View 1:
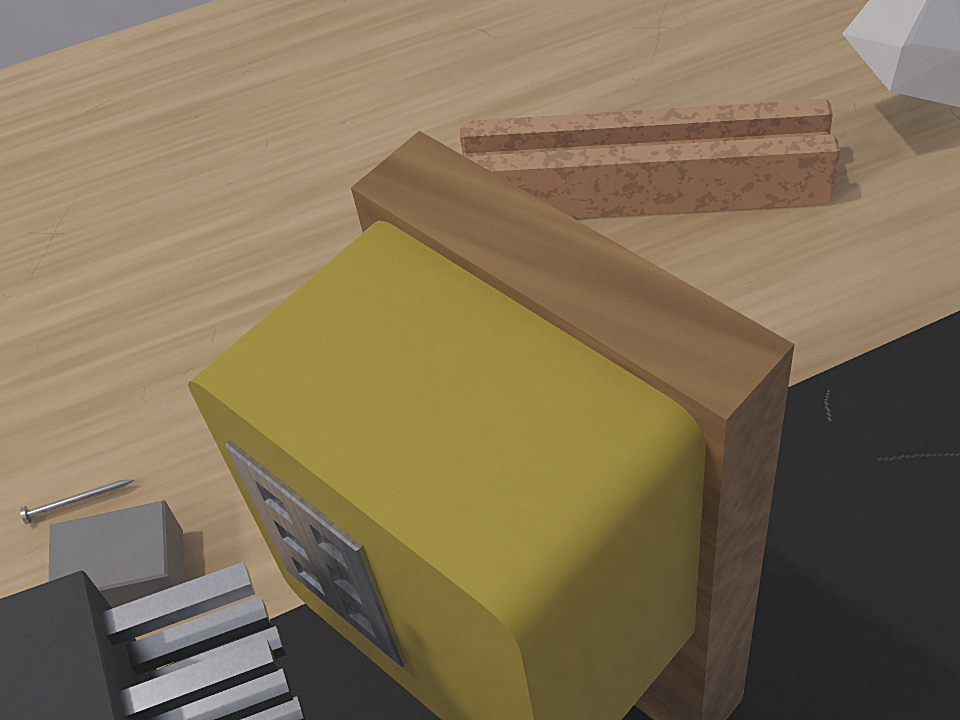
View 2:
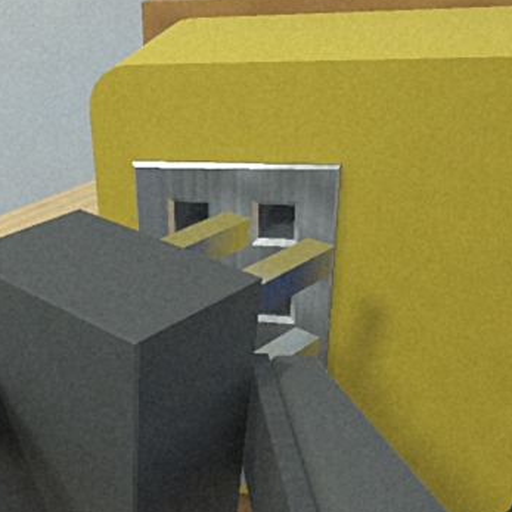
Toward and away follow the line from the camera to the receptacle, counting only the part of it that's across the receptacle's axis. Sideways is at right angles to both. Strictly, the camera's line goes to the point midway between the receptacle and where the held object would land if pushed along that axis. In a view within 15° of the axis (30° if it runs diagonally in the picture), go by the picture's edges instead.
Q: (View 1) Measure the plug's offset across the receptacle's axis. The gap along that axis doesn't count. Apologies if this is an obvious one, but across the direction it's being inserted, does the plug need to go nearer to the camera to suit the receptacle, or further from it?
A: further
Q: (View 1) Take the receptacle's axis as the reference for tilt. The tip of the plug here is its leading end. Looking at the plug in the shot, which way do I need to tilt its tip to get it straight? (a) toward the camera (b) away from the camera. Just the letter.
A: b
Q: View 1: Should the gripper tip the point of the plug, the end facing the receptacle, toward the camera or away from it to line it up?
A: Away from it
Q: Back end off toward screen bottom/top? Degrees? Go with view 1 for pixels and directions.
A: Toward screen top, 25.1°
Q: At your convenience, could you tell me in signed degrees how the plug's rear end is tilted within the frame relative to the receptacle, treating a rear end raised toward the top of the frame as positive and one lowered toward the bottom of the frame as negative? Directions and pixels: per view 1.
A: +25.1°
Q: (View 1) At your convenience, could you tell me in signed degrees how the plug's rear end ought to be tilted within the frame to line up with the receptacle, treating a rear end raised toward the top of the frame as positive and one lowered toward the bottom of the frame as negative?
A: -25.1°
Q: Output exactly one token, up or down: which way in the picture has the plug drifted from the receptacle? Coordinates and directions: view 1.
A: down
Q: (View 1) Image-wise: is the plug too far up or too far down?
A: Too far down
